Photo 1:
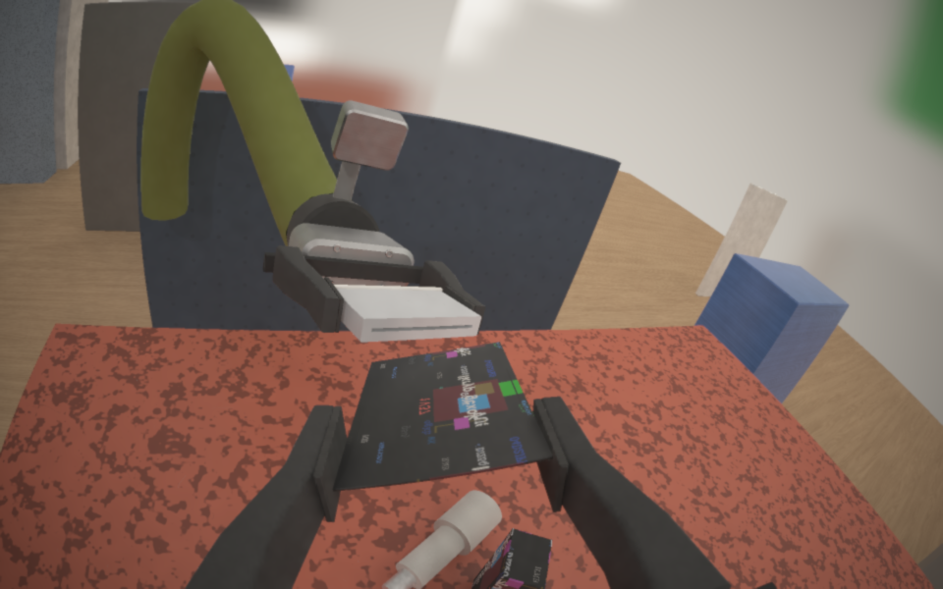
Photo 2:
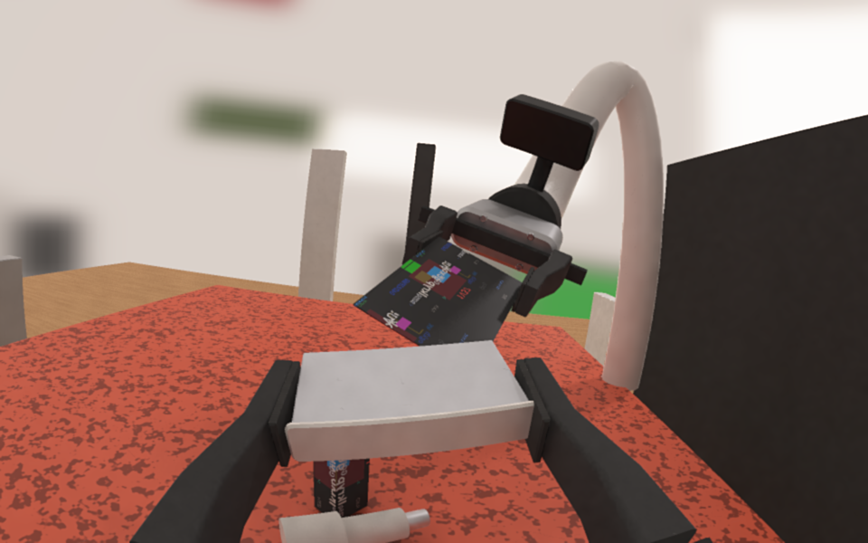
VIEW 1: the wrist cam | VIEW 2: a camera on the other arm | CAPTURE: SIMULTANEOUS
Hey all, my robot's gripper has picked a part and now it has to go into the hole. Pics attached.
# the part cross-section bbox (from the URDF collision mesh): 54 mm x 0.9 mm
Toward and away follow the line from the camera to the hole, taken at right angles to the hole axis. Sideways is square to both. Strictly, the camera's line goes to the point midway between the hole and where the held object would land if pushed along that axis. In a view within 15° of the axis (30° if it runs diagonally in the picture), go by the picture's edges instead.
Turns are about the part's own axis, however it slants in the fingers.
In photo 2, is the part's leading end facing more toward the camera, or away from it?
toward
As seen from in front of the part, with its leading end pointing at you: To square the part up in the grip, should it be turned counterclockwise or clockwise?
counterclockwise
